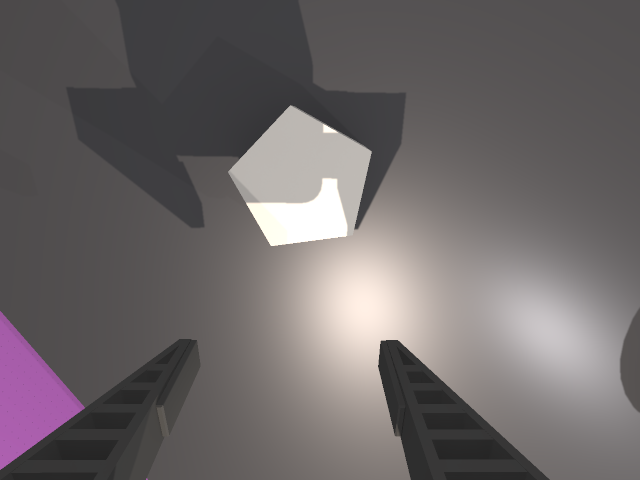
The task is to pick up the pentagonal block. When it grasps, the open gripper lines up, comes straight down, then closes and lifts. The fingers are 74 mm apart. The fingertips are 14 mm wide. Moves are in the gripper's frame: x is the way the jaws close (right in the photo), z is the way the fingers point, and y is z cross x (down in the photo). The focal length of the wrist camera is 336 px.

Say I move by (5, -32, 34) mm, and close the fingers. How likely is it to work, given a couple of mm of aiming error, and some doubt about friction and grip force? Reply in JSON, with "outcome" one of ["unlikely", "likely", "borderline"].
{"outcome": "unlikely"}

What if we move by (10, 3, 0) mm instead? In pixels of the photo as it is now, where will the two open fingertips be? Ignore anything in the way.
(225, 357) and (403, 358)

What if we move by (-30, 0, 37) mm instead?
(163, 303) and (307, 304)

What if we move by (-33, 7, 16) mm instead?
(141, 340) and (301, 341)
